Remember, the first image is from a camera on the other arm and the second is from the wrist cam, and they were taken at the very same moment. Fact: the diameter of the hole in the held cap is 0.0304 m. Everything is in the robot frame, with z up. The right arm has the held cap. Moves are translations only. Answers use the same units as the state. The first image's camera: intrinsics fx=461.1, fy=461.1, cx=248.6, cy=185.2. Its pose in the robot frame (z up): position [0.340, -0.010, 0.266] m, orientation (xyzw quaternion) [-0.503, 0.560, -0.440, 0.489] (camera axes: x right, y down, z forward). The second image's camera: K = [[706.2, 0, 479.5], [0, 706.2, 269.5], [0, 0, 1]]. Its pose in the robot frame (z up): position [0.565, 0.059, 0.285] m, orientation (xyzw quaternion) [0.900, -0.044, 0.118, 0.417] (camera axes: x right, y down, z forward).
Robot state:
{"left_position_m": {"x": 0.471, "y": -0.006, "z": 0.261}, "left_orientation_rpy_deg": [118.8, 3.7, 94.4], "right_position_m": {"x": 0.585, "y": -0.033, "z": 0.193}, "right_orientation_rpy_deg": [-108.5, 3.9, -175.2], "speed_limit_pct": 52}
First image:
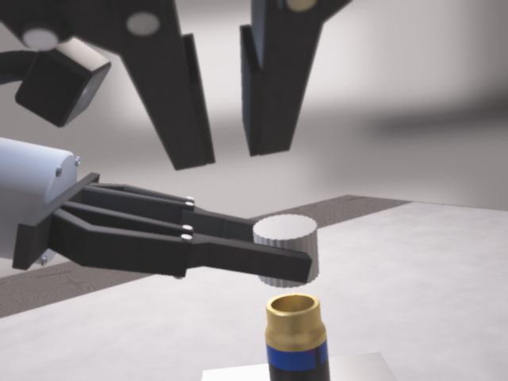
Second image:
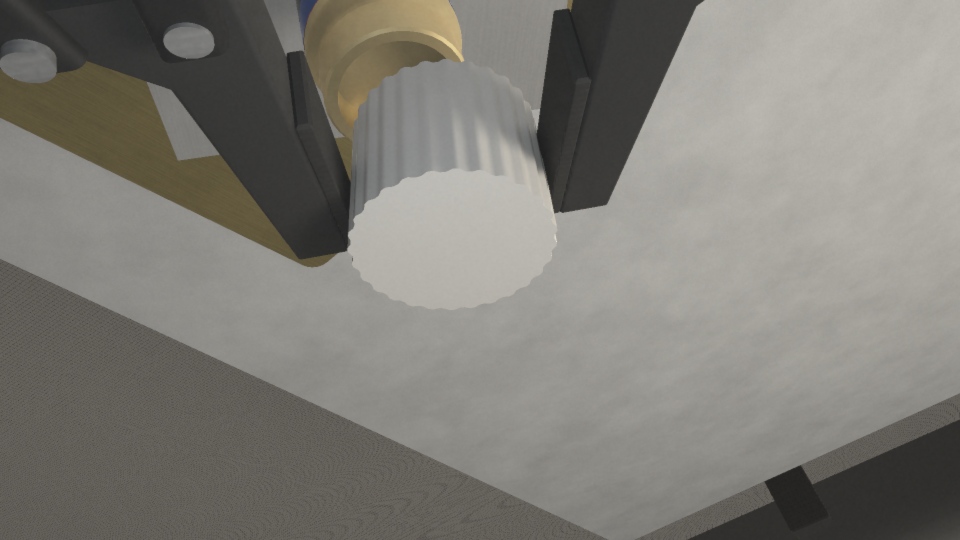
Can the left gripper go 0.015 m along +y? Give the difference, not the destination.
{"x": 0.000, "y": 0.015, "z": 0.000}
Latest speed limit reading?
52%
